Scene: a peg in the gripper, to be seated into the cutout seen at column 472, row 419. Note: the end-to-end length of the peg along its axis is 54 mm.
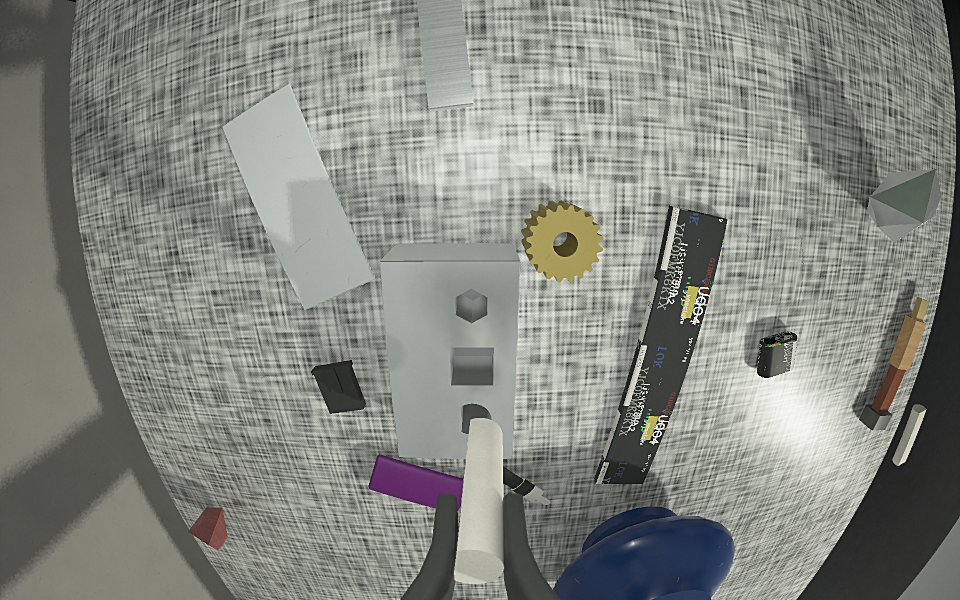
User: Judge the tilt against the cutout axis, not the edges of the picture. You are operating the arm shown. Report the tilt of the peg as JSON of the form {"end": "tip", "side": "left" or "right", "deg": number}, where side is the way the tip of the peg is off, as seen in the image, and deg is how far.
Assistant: {"end": "tip", "side": "right", "deg": 2.1}
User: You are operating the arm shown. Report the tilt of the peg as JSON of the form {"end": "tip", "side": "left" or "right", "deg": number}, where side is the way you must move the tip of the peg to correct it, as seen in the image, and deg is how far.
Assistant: {"end": "tip", "side": "left", "deg": 2.1}
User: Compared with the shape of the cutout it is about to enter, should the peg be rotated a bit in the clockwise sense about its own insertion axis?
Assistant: No
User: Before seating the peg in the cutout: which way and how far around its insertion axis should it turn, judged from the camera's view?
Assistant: counterclockwise 6.3°
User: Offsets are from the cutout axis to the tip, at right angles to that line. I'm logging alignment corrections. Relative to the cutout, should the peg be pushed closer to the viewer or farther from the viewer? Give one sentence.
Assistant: It should be pushed farther from the viewer.
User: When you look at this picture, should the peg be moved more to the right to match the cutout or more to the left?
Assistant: left
